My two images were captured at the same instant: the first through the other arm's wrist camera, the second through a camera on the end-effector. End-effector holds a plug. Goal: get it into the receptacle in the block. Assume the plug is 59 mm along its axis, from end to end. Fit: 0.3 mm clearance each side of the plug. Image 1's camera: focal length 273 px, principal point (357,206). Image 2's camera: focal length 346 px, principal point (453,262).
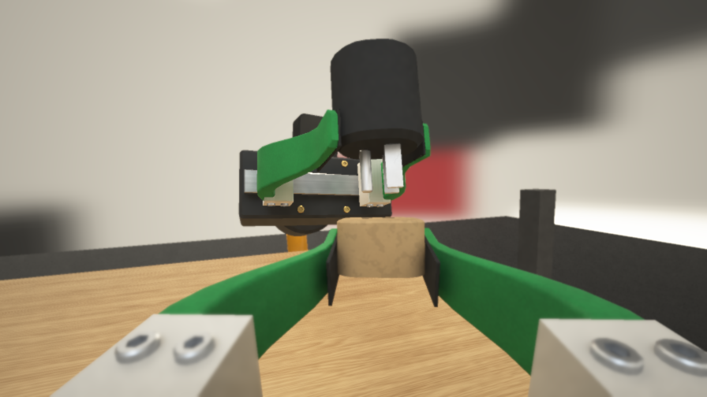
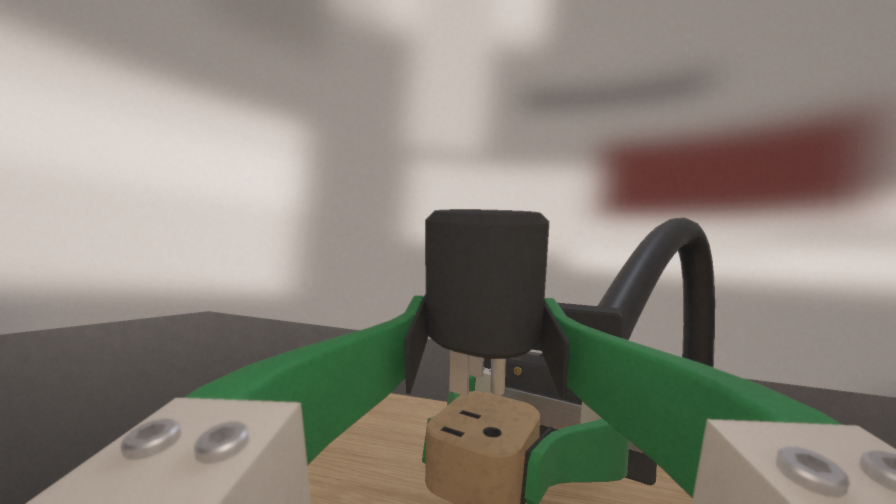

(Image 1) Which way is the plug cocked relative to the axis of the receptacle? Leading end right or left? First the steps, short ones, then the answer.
Leading end at (381,191)
50 mm back along its center line: (373,80)
If it were straight, that would be at (380,72)
The difference has a component of 6.6 px left
At about 2.33 px/mm, that's 6.6 / 2.33 = 2.8 mm
Its rear end leans asin(2.8 / 50) = 3° that way, so its leading end points right
Answer: right

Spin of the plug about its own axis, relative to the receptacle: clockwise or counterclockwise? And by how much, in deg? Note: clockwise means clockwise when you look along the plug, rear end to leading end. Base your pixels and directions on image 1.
counterclockwise, 2°

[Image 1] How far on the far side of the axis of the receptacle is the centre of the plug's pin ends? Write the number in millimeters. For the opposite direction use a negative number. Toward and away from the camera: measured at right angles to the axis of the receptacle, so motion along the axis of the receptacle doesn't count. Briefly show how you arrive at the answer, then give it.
Image 1: leading end at (381,191), receptacle at (379,218)
Image 2: leading end at (480,387), receptacle at (475,426)
Let g be the gap along the axis, d the offset away from image 1's camera, and s the offset to the right in image 1
s ≈ 0.7 mm
In image 1 it looks 11.1 mm out along the axis: 1.0 g + 0.04 d = 11.1
In image 2 it looks 12.0 mm out along the axis: 0.87 g - 0.44 d + 0.21 s = 12.0
Solving: g = 11.3 mm, d = -4.6 mm
Answer: -4.6

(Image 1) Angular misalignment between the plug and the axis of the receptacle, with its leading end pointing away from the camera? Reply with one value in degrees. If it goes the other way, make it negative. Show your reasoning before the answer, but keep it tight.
If it were straight, the plug would be seen about 93° from end-on
It's seen about 100° from end-on
Its rear end leans 100 - 93 = 7° away from the camera, so its leading end points towards the camera
Answer: -7
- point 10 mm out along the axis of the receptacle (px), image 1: (379,195)
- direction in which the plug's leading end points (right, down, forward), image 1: [0.05, 0.99, -0.13]
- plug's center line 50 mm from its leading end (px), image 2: (485,241)
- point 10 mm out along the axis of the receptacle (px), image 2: (476,397)
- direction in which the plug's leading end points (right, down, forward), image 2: [-0.01, 0.98, 0.20]
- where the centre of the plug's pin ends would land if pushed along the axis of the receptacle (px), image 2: (479,420)
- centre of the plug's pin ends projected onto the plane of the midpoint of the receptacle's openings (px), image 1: (381,218)

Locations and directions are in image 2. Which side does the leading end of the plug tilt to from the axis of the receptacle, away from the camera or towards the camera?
away

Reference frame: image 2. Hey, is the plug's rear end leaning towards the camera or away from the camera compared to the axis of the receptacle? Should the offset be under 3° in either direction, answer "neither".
towards
